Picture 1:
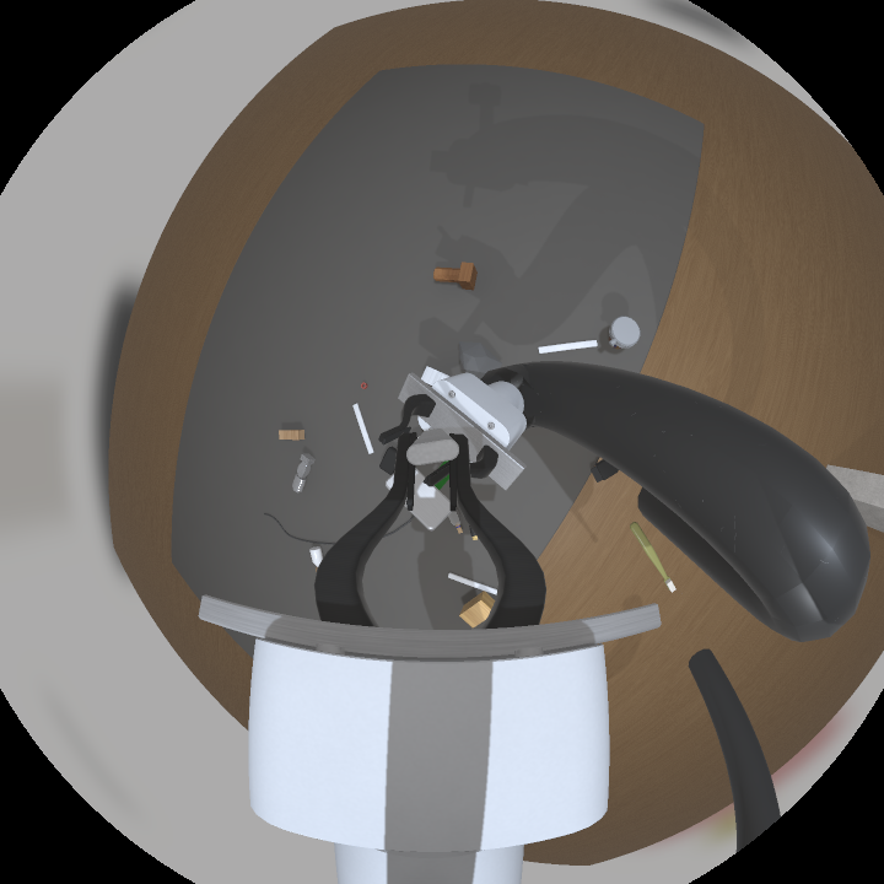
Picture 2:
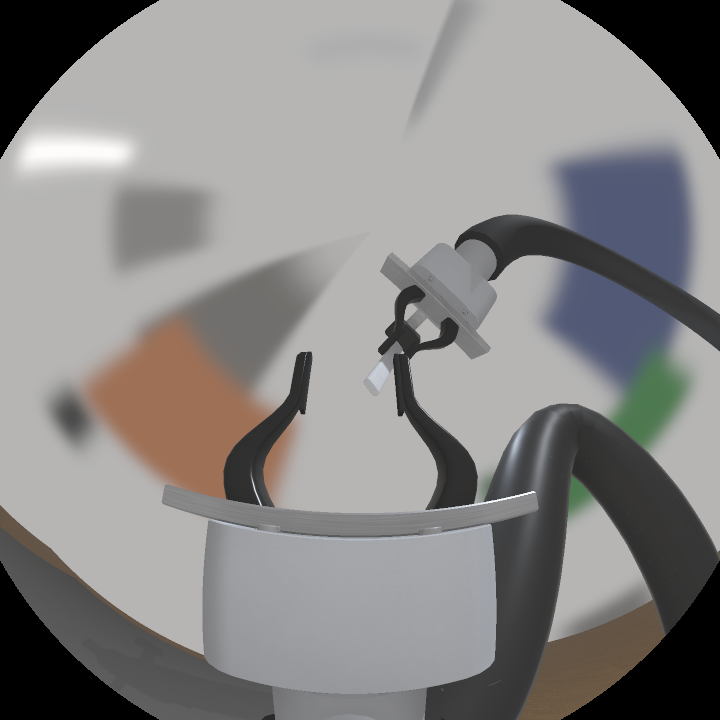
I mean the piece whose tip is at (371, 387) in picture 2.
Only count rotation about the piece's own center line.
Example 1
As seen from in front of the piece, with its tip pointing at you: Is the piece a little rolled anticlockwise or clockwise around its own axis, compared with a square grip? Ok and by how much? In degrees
Clockwise, 10°
